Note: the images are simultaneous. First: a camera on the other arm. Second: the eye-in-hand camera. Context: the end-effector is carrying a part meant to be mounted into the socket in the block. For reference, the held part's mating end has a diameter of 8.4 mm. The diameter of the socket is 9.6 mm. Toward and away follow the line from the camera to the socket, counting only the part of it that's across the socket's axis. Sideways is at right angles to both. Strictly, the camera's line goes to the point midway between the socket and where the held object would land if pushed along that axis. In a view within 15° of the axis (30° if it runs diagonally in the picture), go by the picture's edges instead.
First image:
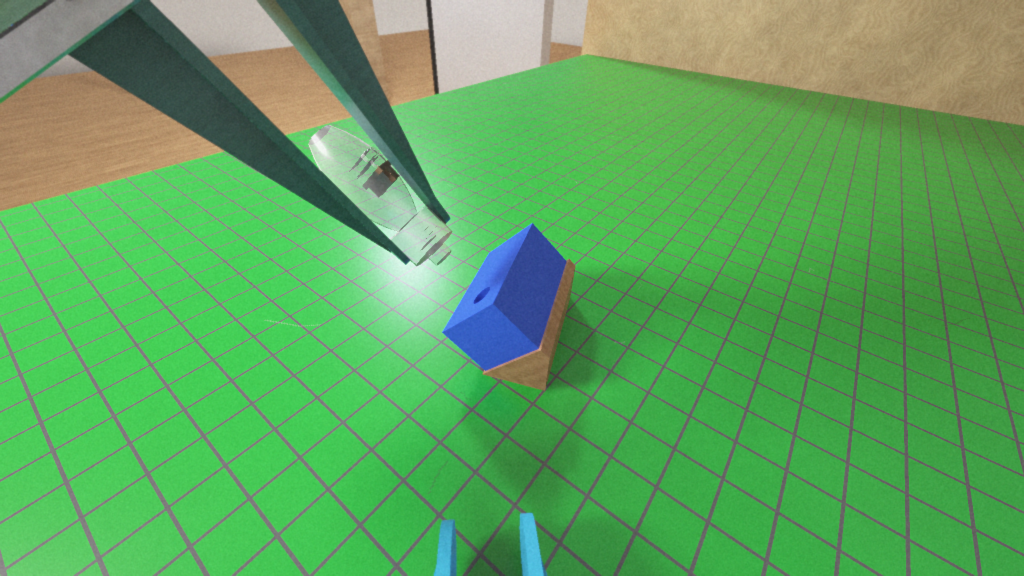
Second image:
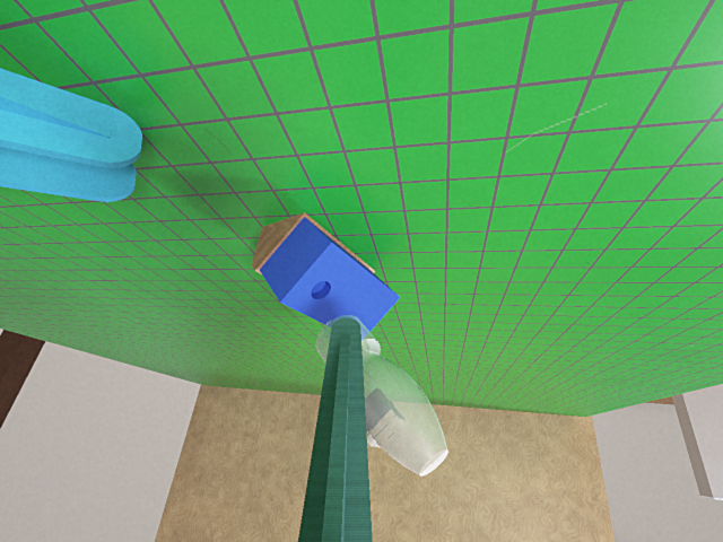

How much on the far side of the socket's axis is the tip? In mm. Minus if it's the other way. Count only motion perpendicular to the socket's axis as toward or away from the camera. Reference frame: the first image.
-6.5
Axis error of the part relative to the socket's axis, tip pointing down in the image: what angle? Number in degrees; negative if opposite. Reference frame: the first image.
1
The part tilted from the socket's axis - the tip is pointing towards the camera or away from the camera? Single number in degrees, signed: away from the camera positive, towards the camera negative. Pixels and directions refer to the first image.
0
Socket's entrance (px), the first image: (481, 295)
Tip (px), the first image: (444, 258)
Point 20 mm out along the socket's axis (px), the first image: (447, 261)
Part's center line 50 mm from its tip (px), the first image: (338, 154)
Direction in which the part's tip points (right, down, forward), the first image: [0.66, 0.68, 0.32]
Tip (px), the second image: (332, 327)
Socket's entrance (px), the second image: (321, 290)
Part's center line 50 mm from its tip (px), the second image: (415, 437)
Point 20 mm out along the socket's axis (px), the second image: (343, 317)
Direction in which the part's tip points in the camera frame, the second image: [-0.52, -0.51, 0.68]
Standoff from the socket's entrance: 22.8 mm
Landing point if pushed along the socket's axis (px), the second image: (307, 294)
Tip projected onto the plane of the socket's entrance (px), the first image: (485, 298)
